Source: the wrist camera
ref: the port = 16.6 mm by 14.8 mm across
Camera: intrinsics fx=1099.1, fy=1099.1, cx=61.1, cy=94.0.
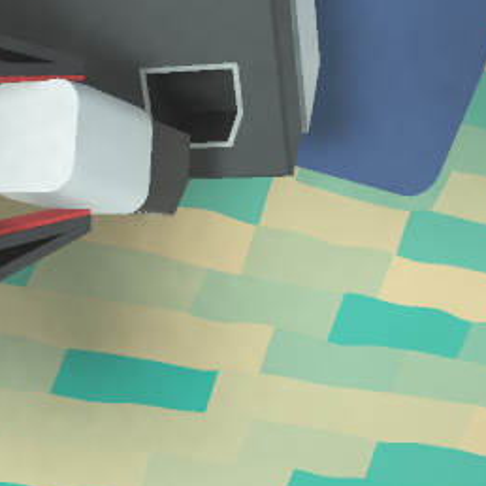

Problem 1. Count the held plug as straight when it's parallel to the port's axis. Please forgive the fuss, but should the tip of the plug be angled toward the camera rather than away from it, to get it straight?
Yes

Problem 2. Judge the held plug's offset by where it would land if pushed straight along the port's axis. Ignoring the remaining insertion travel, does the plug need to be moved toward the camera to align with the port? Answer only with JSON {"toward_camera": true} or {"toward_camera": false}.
{"toward_camera": true}

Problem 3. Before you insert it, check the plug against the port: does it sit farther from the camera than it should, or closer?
Farther

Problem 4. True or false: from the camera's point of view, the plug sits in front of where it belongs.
False

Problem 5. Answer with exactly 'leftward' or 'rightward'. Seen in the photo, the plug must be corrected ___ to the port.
rightward

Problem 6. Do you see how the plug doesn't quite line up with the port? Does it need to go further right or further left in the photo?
It needs to go further right.

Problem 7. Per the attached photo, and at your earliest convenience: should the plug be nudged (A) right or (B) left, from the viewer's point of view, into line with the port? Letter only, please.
A

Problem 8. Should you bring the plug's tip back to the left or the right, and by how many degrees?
The left, 30°

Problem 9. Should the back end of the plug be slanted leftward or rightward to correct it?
It should be slanted rightward.

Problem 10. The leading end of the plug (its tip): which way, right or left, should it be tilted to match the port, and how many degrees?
Left, 30°
